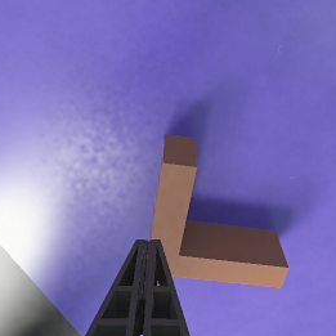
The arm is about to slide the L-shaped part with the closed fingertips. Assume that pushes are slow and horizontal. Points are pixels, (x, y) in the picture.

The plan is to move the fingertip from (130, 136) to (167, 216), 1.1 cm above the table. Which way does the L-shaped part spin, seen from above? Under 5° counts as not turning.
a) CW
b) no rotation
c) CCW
b
